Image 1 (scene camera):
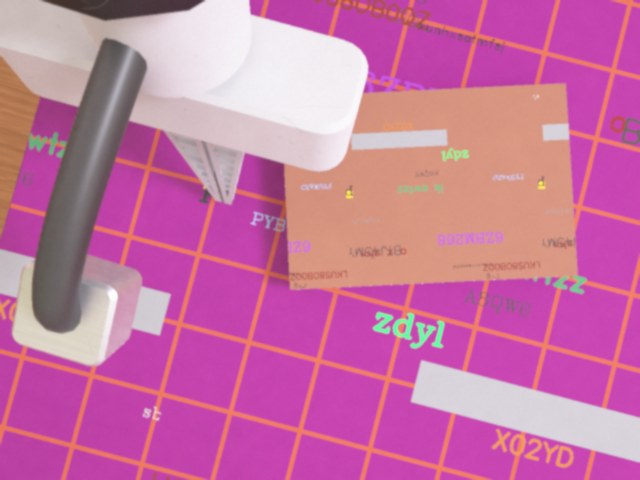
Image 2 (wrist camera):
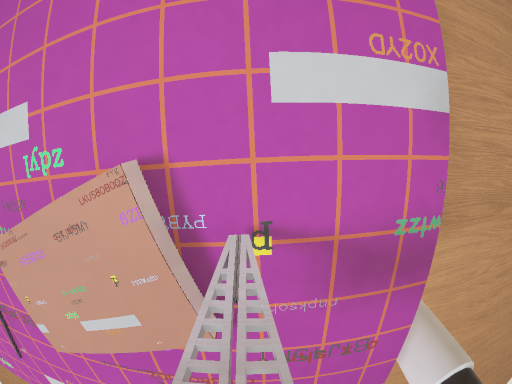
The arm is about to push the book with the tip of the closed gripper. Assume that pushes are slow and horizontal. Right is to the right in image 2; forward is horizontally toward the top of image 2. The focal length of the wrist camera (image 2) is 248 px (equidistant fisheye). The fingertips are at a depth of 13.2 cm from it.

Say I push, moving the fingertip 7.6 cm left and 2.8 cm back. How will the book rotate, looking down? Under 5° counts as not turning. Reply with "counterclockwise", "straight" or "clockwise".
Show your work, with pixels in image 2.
The push goes from (239, 238) to (123, 273).
In image 2, it goes mostly left.
The center of mass is at (77, 286).
The push's line passes through the center of mass.
Pushing left, through the center of mass, slides it with almost no turn.
Answer: straight

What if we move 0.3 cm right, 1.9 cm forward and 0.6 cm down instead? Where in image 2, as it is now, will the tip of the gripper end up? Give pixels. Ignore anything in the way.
(244, 200)

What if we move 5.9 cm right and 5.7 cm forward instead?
(353, 132)
